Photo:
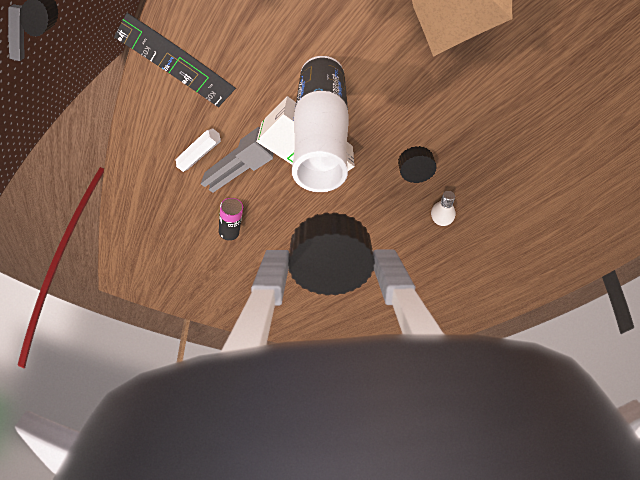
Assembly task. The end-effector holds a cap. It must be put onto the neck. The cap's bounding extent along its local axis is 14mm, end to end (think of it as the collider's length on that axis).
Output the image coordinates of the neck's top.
(319, 173)
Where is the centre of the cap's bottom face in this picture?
(330, 245)
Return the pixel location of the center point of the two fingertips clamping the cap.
(331, 257)
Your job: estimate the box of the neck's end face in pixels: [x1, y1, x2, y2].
[293, 153, 346, 192]
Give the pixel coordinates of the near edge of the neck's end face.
(319, 153)
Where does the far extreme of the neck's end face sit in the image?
(319, 192)
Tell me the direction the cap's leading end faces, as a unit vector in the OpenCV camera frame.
[0.00, -0.64, 0.76]
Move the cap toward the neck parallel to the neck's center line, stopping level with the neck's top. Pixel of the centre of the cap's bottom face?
(330, 181)
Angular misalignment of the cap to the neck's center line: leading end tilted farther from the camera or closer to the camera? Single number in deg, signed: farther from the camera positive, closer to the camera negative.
15.2
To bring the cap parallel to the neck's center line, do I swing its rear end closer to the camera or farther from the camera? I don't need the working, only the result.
farther
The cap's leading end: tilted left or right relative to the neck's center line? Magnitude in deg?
left, 1.1 deg
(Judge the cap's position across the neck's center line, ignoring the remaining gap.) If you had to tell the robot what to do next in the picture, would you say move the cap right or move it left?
I'd say move it left.
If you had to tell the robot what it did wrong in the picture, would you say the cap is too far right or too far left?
I'd say it's too far right.
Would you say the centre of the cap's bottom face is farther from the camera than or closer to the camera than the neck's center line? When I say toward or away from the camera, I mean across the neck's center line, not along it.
farther
